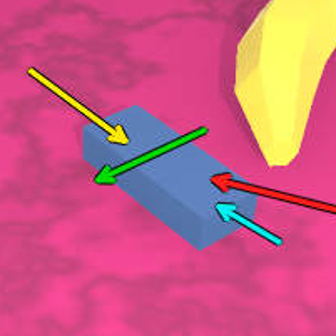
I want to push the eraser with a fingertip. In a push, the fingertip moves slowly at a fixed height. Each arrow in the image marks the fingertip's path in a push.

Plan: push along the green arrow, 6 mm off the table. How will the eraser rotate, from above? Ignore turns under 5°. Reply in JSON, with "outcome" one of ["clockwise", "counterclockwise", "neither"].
{"outcome": "counterclockwise"}
